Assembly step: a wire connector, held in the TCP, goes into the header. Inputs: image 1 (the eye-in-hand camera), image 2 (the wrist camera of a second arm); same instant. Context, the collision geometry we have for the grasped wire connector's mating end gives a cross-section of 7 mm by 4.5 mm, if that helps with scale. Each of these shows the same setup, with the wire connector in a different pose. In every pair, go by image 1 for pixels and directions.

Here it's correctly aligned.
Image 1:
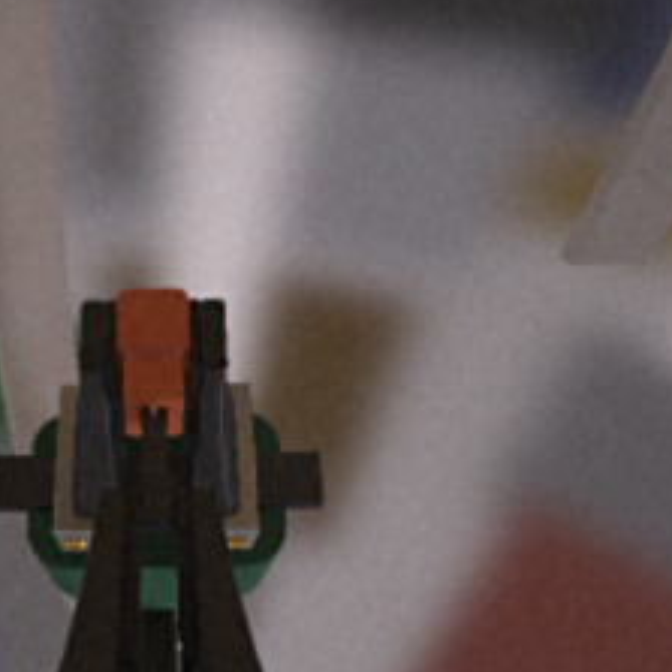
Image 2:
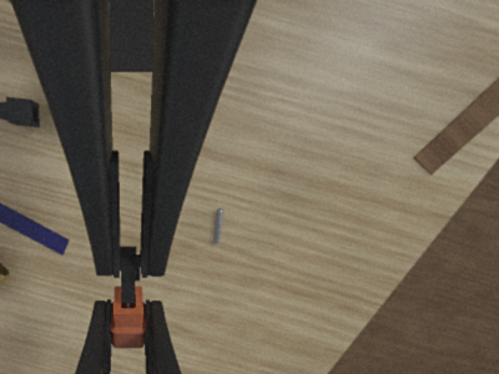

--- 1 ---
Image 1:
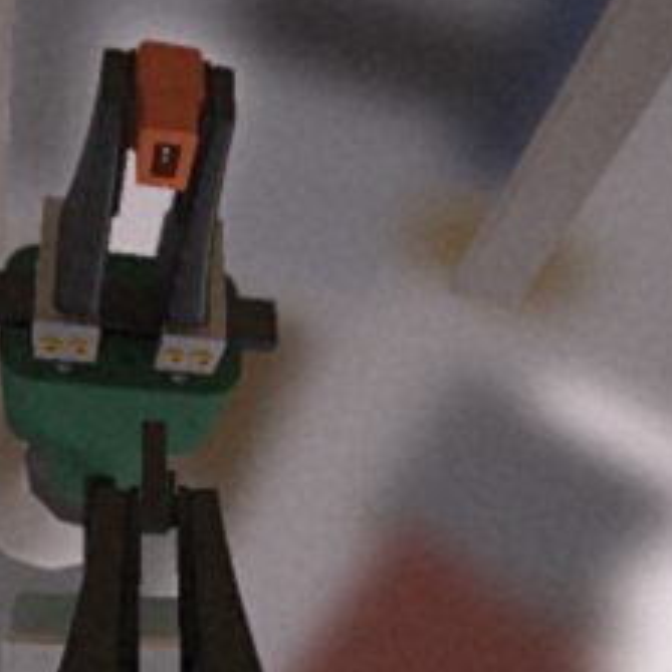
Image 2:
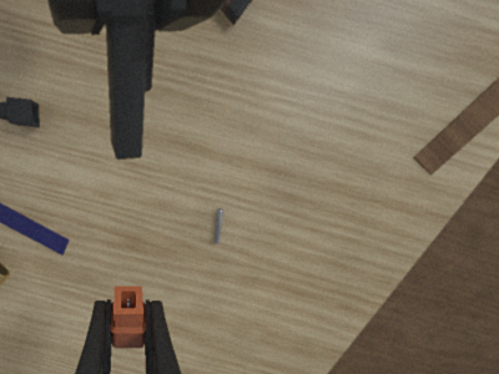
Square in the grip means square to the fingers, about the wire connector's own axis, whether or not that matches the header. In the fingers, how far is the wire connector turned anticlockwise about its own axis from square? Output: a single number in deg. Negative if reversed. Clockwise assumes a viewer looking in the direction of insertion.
0.0

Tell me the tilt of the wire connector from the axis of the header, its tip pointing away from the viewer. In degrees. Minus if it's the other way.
-1.3
